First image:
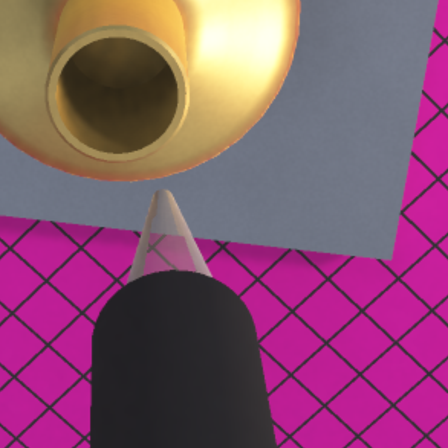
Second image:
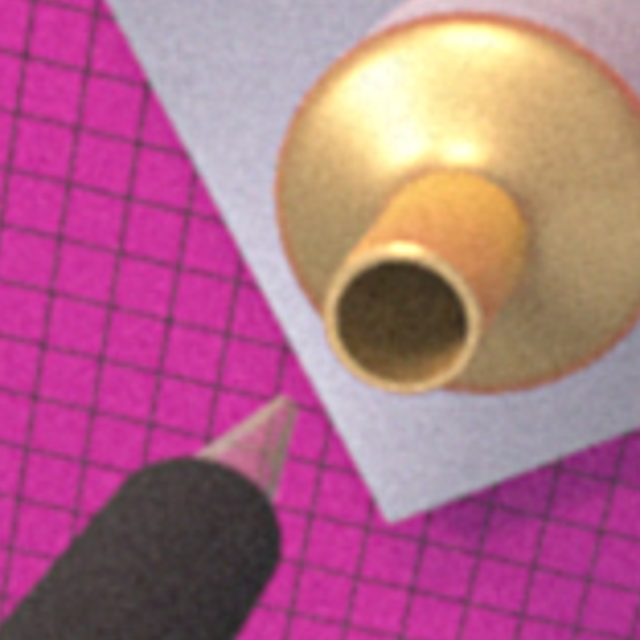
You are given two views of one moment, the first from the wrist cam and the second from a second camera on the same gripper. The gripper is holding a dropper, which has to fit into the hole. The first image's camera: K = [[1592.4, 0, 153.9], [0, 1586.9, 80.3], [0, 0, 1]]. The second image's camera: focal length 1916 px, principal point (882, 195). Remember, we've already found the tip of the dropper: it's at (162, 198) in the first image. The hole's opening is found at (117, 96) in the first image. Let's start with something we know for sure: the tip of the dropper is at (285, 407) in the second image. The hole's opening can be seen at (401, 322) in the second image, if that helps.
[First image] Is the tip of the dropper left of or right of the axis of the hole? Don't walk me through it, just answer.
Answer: Right
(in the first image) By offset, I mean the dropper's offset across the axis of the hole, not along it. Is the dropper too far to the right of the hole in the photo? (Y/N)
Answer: Y
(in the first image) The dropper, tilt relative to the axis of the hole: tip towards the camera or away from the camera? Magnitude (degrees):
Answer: 4° towards
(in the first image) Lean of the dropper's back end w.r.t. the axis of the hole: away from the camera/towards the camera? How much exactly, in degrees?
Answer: 4° away
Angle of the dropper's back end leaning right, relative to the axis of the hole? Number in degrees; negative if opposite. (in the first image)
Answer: 1
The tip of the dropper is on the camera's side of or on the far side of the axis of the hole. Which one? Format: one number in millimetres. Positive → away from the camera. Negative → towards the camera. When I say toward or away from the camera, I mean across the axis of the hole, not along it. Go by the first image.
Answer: 0
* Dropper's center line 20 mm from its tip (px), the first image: (170, 300)
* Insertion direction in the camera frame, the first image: [-0.01, -0.28, 0.96]
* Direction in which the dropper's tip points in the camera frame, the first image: [-0.03, -0.34, 0.94]
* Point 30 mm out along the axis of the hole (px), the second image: (321, 444)
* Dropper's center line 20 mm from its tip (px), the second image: (219, 500)
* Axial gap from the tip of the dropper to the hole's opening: 32 mm
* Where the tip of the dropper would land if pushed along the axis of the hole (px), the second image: (377, 282)
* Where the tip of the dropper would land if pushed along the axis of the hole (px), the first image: (159, 98)
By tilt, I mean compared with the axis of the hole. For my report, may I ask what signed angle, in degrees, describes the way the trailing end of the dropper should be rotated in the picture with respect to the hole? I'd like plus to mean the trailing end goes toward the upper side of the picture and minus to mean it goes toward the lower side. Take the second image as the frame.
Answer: -3°
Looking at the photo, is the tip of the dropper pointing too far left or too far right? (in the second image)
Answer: It's pointing too far left.
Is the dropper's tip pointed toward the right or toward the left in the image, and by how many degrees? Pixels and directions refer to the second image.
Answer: Toward the left, 3°
